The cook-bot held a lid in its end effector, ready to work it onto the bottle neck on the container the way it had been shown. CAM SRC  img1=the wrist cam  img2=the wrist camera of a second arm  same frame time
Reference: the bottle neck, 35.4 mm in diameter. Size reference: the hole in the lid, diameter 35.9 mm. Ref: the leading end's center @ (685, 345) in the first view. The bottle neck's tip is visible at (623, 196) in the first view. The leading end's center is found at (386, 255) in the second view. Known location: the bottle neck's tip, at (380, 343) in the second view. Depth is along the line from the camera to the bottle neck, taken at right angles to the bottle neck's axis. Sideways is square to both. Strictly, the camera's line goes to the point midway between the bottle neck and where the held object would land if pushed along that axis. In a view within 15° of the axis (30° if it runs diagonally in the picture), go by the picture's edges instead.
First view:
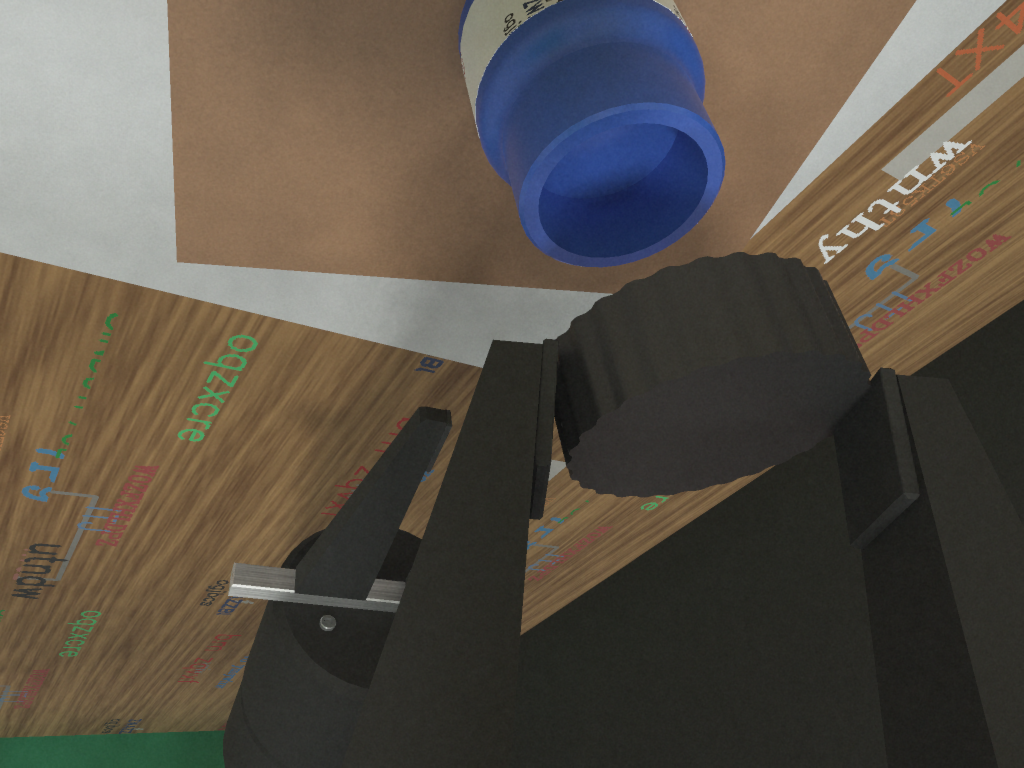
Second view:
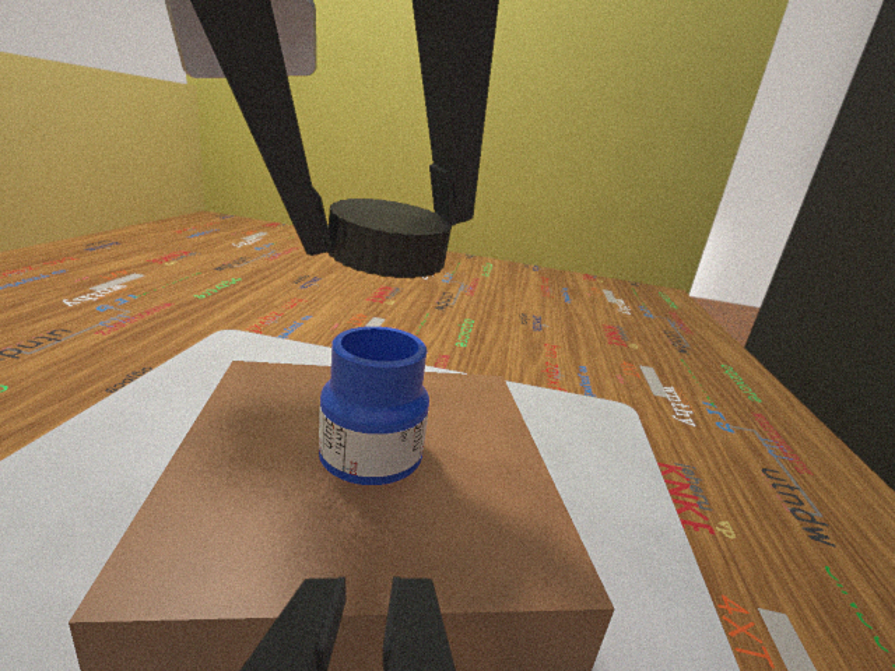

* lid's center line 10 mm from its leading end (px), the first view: (706, 406)
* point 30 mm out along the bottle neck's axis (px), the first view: (675, 334)
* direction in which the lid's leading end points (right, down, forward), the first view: [-0.19, -0.86, 0.48]
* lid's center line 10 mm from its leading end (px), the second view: (390, 227)
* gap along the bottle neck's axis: 0.0334 m
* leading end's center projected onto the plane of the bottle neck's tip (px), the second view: (379, 342)
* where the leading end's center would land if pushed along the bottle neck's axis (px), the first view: (625, 188)
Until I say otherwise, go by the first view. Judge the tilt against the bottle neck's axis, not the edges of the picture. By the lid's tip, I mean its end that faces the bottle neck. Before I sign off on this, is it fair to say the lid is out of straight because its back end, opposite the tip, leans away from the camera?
Yes
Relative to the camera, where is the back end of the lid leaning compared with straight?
Away from the camera
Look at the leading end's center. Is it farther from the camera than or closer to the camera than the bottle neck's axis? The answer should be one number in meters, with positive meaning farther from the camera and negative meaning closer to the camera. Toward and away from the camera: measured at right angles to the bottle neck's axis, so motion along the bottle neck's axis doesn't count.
-0.0014
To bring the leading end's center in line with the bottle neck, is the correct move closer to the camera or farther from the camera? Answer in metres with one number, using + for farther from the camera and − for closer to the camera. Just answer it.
0.0014
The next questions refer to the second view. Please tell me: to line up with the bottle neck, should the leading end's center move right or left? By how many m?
right, 0.0003 m
